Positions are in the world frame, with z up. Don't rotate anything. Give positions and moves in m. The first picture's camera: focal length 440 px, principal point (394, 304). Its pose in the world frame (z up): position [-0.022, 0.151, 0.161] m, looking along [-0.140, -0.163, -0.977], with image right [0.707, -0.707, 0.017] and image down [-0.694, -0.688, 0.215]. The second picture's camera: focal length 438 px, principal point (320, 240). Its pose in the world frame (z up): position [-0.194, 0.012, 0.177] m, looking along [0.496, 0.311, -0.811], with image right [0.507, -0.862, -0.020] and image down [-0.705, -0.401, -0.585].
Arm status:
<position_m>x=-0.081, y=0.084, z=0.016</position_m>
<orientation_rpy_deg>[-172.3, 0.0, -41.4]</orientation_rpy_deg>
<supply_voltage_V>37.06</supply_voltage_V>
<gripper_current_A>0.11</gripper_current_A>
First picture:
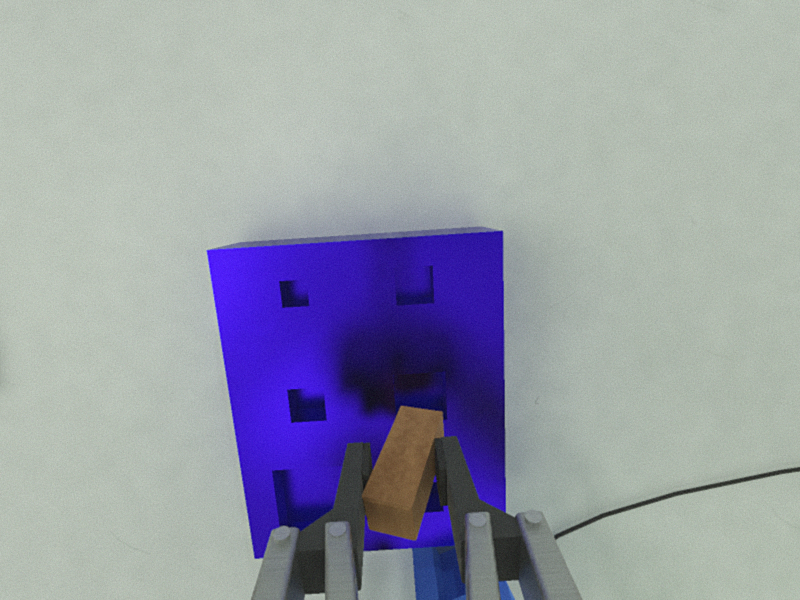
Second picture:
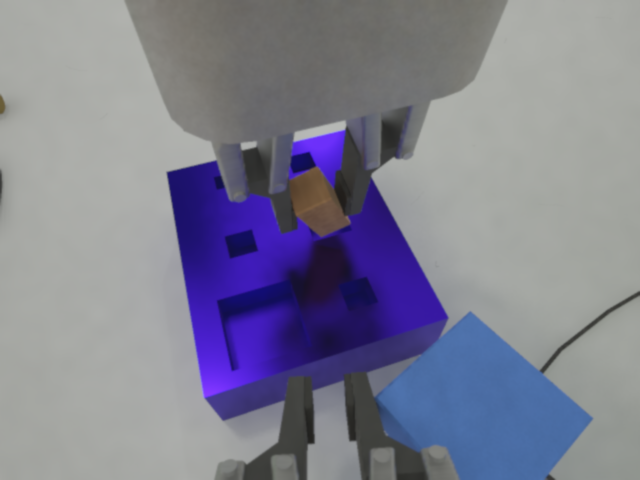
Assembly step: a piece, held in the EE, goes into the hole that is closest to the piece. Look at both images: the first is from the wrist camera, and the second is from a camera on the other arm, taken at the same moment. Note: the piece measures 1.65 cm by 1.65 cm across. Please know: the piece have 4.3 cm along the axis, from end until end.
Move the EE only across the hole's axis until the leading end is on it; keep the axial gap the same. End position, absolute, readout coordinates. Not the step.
x=-0.077, y=0.089, z=0.016
